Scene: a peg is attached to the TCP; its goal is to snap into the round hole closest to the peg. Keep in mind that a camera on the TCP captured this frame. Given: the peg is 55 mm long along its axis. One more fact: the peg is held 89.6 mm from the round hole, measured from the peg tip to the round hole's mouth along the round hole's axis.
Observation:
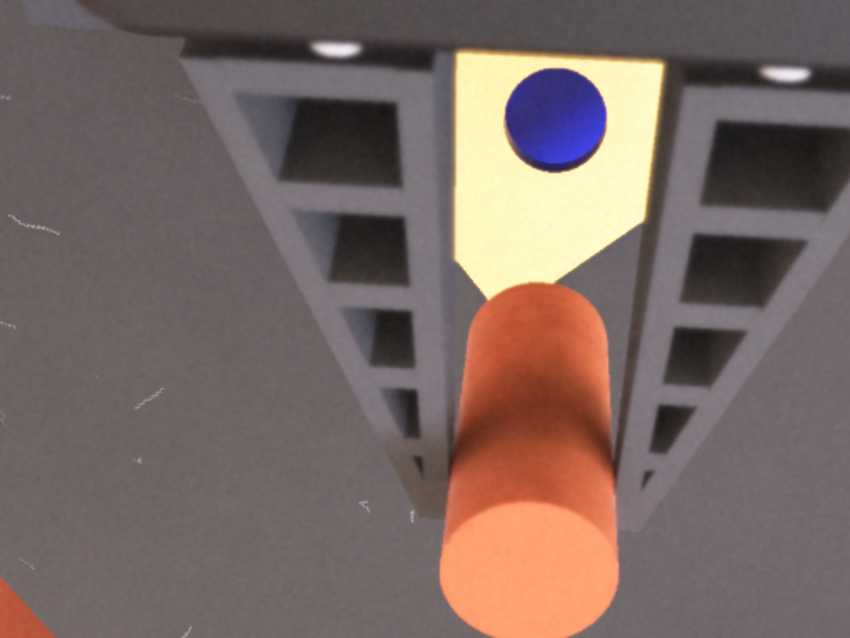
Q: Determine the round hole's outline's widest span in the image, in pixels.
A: 106
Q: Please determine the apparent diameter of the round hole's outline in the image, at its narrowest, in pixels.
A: 104
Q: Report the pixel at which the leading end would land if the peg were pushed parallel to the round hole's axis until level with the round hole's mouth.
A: [551, 148]
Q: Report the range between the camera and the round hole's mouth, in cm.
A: 27.9 cm
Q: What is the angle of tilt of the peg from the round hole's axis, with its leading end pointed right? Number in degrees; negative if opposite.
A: -1
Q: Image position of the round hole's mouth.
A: [555, 121]
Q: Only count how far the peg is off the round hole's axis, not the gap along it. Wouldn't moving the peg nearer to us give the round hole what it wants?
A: Yes
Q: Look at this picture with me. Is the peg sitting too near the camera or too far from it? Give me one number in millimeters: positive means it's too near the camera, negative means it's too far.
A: -5.4 mm
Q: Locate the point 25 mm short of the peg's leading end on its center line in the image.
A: [533, 436]
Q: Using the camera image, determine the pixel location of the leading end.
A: [537, 346]
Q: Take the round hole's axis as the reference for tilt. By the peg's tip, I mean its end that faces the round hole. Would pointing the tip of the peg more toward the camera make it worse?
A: Yes
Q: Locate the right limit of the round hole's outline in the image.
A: [607, 124]
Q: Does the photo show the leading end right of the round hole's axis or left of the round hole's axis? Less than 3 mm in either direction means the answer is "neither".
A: neither
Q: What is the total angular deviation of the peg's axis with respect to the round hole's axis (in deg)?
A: 2
